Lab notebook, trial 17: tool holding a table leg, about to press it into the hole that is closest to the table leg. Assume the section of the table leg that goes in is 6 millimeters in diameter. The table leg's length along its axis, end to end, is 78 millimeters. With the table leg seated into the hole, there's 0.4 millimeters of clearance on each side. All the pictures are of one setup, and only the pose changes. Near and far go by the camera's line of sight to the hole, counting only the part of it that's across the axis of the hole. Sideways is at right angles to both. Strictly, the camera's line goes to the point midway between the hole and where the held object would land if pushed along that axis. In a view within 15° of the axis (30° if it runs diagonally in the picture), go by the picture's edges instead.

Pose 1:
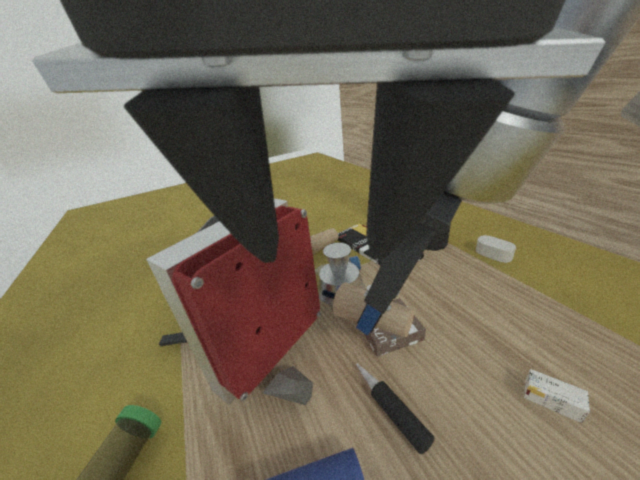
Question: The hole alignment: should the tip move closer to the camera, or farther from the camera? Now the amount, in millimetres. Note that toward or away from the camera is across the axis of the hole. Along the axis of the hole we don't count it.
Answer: 1.6 mm farther
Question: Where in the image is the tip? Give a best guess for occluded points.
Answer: (323,292)
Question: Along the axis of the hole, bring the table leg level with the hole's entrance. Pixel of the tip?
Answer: (306,285)
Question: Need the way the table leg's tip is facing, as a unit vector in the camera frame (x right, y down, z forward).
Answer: [-0.83, -0.20, 0.52]

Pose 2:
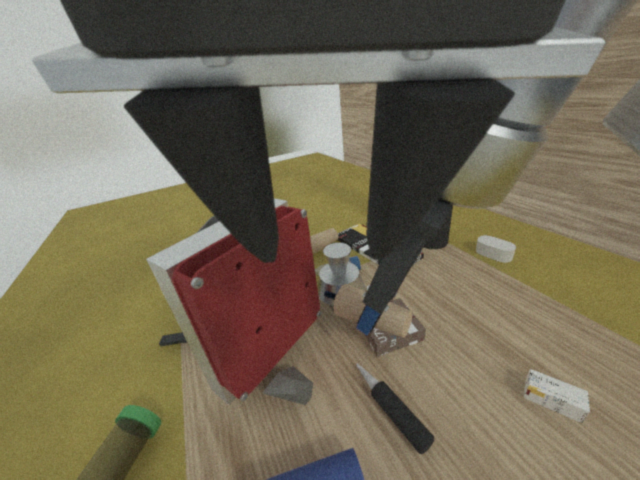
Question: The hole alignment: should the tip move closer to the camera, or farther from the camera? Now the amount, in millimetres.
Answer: 7.1 mm closer
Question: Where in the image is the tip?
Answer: (325,293)
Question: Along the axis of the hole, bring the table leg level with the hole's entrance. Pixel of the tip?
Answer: (310,287)
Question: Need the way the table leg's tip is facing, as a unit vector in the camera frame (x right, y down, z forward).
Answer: [-0.81, -0.19, 0.56]

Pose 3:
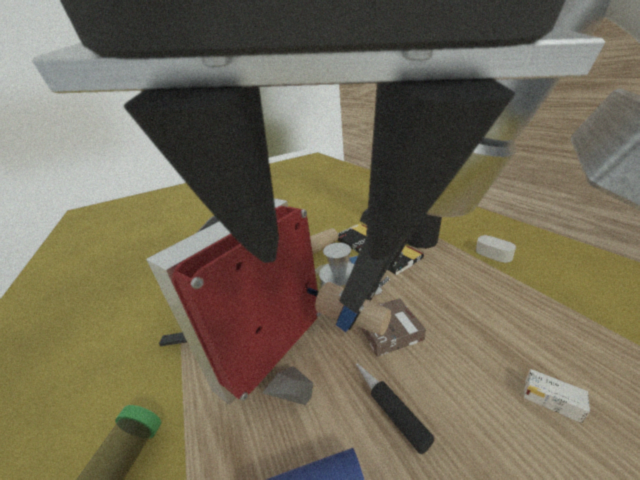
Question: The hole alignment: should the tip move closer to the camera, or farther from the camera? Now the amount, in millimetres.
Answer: 2.6 mm closer
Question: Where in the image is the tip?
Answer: (308,290)
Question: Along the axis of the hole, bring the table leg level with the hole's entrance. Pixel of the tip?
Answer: (307,289)
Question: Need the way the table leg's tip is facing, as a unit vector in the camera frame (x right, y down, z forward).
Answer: [-0.82, -0.23, 0.52]
